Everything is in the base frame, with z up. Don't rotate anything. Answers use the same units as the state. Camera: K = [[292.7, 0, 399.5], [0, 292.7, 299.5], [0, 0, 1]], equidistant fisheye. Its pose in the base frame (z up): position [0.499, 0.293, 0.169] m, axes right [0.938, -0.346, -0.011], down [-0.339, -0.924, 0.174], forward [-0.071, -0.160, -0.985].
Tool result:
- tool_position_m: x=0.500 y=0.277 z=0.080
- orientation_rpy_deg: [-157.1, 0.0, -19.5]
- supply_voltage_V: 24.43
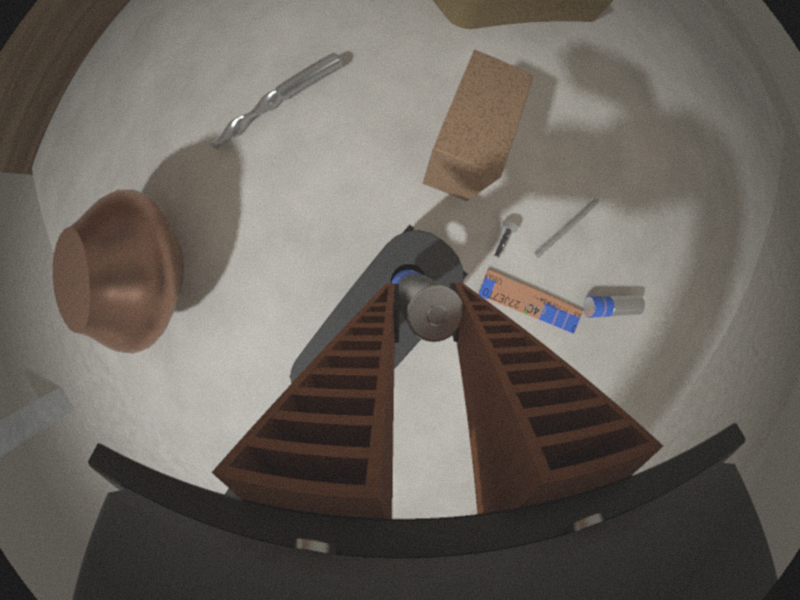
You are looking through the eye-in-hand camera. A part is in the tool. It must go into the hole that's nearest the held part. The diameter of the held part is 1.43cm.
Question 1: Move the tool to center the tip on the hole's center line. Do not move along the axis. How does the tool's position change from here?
x=0.001 y=0.001 z=0.000

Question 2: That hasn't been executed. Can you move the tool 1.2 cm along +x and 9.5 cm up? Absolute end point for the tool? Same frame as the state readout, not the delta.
x=0.512 y=0.277 z=0.175
